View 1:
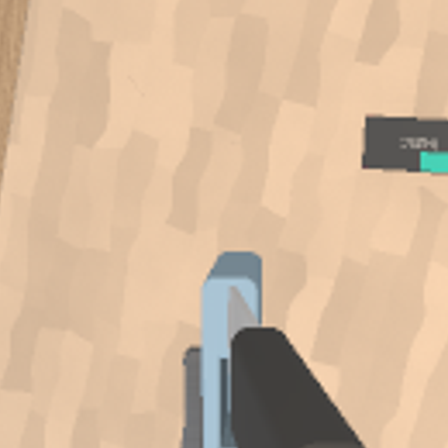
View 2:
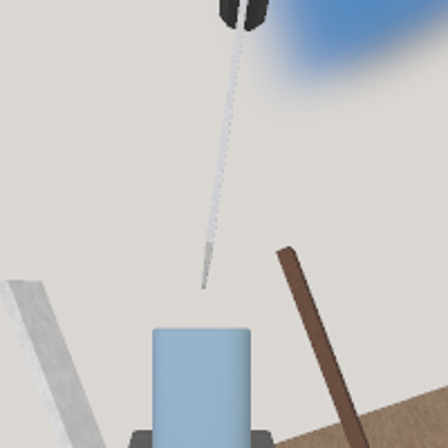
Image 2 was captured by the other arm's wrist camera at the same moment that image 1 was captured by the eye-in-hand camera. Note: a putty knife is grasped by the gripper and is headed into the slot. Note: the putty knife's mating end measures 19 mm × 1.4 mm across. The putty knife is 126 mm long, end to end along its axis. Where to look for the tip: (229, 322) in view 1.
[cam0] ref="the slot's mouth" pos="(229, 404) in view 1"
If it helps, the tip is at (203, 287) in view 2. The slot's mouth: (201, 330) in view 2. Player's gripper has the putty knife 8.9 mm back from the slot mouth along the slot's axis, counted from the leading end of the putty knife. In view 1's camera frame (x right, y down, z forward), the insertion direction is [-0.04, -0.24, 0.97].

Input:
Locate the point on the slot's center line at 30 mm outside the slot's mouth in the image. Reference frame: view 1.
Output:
(221, 442)
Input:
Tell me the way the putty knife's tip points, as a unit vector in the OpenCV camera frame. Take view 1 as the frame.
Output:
[-0.18, -0.24, 0.95]
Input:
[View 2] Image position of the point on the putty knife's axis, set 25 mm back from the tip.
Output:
(220, 165)
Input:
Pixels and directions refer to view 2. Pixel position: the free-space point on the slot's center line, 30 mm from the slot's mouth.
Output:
(201, 154)
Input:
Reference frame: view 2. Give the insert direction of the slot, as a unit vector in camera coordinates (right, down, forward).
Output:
[0.00, 1.00, 0.03]
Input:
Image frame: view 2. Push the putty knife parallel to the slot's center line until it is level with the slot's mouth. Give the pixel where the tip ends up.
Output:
(203, 331)
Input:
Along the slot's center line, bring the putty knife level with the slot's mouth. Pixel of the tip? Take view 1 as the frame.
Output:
(231, 315)
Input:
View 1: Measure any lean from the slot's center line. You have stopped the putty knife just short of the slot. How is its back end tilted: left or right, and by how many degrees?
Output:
Right, 8°
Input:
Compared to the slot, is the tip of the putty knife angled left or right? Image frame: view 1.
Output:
Left.
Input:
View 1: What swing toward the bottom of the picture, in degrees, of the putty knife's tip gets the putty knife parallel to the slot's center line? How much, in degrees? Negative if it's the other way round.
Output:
0
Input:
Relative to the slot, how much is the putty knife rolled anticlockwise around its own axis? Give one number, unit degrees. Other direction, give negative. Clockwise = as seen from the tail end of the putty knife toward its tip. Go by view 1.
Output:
0
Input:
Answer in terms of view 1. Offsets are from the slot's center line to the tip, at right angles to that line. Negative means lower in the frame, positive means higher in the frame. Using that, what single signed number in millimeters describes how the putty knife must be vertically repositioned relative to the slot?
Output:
-22 mm
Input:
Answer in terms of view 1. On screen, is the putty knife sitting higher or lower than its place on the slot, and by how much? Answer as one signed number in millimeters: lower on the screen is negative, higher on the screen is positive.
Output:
+22 mm
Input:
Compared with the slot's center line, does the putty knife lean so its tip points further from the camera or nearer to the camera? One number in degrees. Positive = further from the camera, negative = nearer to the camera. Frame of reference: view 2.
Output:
0
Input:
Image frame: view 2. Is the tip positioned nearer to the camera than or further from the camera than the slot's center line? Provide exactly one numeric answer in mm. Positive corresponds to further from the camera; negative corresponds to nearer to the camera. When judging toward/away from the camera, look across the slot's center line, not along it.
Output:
22
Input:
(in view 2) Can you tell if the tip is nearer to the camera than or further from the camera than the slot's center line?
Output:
further
